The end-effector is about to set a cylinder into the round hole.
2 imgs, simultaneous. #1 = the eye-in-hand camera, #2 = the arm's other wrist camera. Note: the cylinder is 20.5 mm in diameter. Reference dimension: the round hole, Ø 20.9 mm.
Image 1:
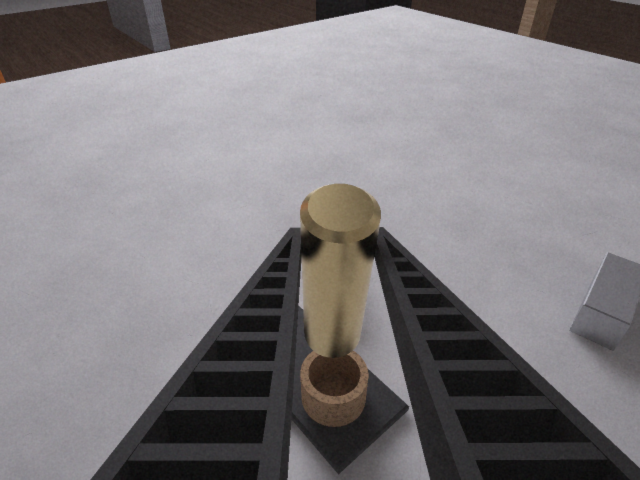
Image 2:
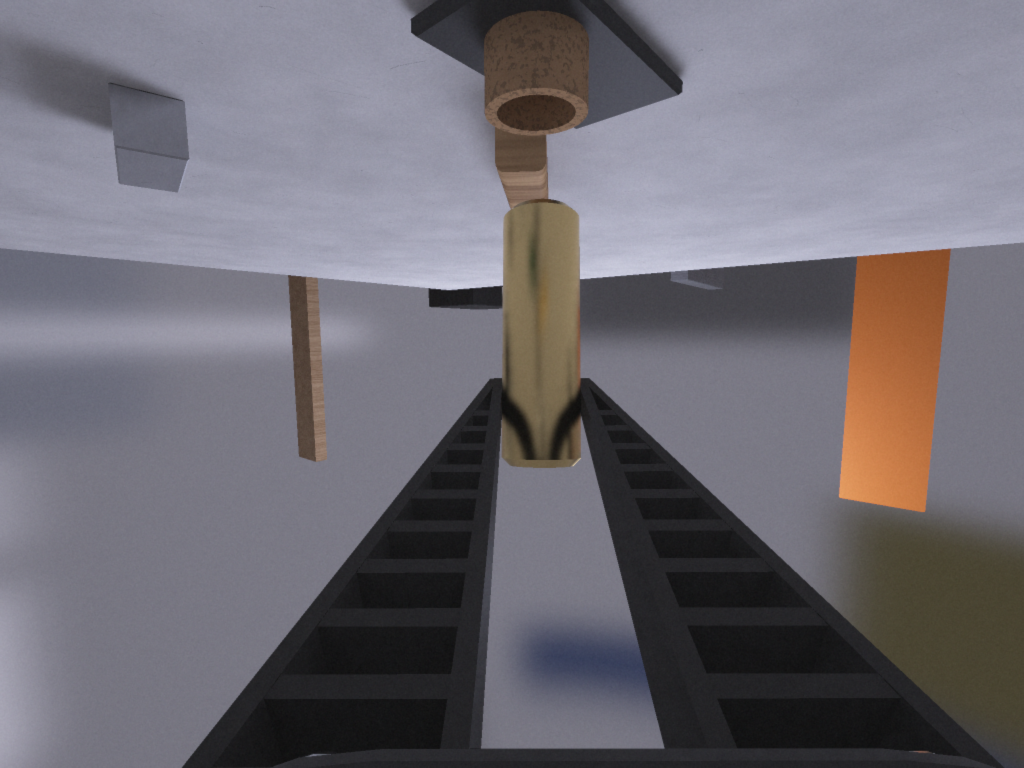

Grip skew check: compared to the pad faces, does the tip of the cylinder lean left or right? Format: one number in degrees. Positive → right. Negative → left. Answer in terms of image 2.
1
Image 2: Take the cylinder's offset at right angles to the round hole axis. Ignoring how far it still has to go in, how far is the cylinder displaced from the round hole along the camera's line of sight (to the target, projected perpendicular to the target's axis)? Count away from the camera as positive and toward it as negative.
-0.8 mm
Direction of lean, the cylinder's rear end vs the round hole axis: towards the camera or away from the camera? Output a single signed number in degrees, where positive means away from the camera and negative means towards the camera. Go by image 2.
-11
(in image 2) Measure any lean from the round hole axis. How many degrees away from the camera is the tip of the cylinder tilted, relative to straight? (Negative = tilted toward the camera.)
11°
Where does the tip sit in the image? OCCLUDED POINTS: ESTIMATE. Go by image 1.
(332, 333)
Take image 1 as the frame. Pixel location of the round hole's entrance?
(334, 372)
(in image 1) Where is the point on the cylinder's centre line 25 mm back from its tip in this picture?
(334, 297)
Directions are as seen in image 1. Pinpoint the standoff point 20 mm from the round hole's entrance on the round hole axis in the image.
(335, 341)
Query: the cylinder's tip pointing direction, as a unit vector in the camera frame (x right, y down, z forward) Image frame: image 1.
[0.00, 0.64, 0.77]
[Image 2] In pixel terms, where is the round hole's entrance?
(536, 114)
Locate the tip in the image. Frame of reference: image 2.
(541, 213)
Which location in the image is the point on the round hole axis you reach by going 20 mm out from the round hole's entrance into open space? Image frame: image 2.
(536, 192)
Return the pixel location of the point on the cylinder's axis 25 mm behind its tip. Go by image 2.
(541, 304)
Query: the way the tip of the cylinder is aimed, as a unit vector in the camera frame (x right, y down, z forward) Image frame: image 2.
[0.00, -1.00, 0.08]
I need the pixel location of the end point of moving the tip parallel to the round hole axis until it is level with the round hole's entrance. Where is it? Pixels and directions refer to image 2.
(541, 112)
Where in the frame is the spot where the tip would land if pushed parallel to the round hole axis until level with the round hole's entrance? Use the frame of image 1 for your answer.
(331, 374)
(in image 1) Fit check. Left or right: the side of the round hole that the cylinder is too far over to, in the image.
Left
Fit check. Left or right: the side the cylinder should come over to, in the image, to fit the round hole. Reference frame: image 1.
Right
